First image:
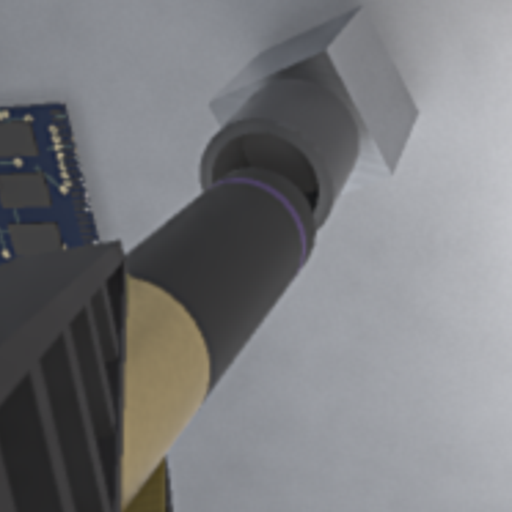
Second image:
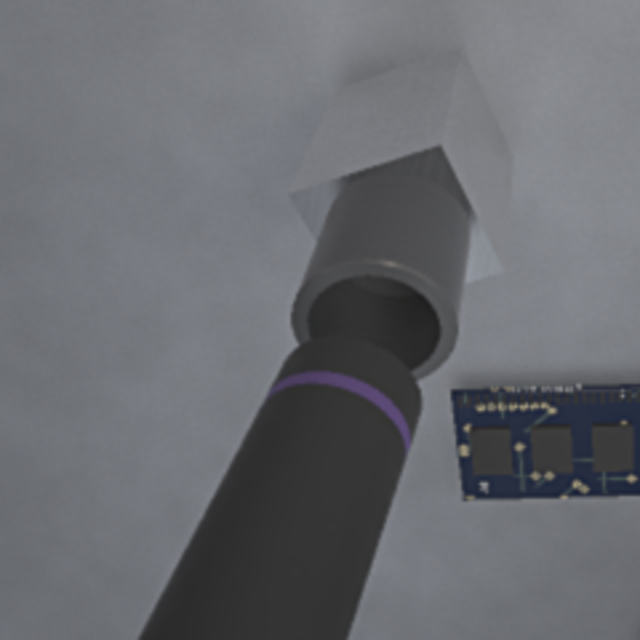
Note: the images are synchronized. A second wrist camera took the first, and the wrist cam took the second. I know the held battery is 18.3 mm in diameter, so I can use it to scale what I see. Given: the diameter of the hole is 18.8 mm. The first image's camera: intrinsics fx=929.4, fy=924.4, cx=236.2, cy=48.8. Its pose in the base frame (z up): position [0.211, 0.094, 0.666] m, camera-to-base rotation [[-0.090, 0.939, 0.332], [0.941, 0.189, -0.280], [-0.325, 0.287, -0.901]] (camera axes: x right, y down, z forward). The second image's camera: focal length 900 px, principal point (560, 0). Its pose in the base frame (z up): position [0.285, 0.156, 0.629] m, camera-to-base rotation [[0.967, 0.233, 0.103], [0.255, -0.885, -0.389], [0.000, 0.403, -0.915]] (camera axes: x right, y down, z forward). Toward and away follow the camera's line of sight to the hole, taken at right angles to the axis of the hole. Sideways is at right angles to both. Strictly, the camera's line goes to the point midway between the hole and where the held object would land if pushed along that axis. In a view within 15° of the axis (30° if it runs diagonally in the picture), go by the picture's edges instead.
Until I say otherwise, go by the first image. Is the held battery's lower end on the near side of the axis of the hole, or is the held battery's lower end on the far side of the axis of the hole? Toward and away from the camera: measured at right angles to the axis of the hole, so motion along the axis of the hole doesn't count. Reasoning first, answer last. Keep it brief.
The first image: tip at (258, 224), hole at (264, 184)
The second image: tip at (352, 389), hole at (374, 328)
Let g be the gap along the axis, d the offset away from the first image's camera, and s the offset to the right in the first image
s ≈ 2.8 mm
In the first image it looks 5.4 mm out along the axis: 0.51 g + 0.86 d - 0.02 s = 5.4
In the second image it looks -0.7 mm across the axis (right is positive): 0.92 d + 0.4 s = -0.7
Solving: g = 14.0 mm, d = -2.0 mm
Answer: Near side
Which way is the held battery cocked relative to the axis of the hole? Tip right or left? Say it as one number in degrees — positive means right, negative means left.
+5
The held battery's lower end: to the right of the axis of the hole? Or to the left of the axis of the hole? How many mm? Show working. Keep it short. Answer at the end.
Tip at (258, 224), hole at (264, 184)
Gap along the axis ≈ 14.1 mm
Pushed straight in, it lands at (284, 185)
Its miss has a component of 17.0 px right
Scale that way ≈ 6.05 px/mm
Offset = 17.0 / 6.05 = 2.8 mm
Answer: Right, 2.8 mm
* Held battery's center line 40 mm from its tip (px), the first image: (143, 344)
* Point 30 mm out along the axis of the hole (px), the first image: (199, 275)
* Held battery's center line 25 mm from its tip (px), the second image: (267, 589)
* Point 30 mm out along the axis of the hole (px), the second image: (322, 528)
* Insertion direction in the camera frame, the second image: [0.00, -0.40, 0.92]
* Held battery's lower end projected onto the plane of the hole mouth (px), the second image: (373, 308)
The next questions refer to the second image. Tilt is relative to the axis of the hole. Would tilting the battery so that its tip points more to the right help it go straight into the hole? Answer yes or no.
no
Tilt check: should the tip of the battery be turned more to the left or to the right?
left
